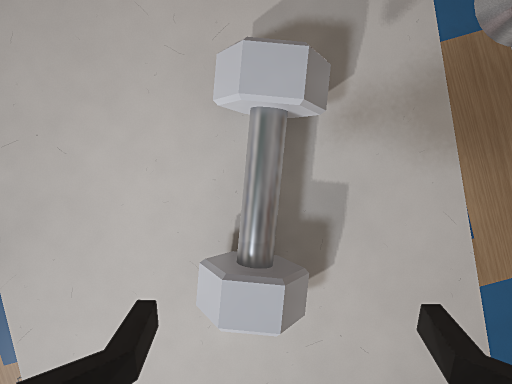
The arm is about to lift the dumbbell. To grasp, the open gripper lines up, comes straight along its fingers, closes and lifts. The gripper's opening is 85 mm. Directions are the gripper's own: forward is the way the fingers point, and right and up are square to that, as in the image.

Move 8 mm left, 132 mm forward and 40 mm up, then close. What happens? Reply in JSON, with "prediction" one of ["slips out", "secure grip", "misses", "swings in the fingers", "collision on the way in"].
{"prediction": "slips out"}
